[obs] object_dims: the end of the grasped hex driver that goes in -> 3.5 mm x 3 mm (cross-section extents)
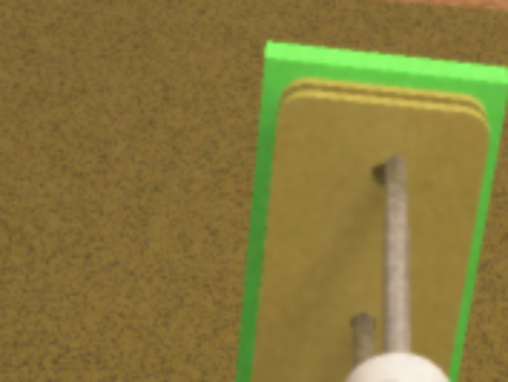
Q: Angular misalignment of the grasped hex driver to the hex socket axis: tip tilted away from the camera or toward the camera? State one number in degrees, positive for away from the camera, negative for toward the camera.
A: 2
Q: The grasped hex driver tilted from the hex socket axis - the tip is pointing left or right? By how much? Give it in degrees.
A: Right, 1°
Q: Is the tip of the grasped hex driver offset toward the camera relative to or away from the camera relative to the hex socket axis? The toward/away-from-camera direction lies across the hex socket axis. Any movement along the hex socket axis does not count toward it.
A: Toward
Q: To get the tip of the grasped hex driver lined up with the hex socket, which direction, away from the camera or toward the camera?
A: Away
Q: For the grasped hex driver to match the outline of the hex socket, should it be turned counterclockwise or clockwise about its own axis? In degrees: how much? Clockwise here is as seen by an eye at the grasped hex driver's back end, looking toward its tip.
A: Hard to tell from this view: somewhere between 23° clockwise and 12° counterclockwise. A closer look or another angle would help.
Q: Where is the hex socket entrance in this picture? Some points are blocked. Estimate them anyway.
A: x=383, y=174
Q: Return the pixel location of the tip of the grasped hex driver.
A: x=395, y=163
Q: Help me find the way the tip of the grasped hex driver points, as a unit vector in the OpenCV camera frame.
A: [-0.09, -0.48, 0.87]
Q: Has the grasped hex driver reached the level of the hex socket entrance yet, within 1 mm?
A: Yes
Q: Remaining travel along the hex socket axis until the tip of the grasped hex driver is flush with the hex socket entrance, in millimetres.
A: 0.2 mm
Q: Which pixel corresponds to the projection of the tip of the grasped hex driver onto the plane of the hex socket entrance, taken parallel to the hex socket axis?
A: x=395, y=162
